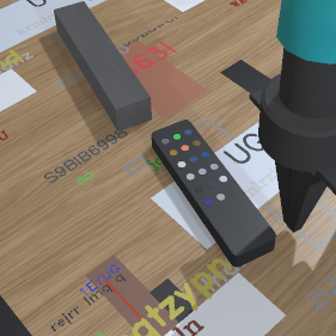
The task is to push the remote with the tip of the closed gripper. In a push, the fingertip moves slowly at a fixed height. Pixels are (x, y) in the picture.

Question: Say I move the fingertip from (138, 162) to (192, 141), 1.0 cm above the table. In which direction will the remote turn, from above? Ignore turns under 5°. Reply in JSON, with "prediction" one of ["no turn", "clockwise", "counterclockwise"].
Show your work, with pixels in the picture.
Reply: In the picture, it goes mostly right.
The center of mass is at (209, 187).
The push's line passes above the center of mass.
Pushing right, above the center of mass, turns it clockwise.
Answer: {"prediction": "clockwise"}
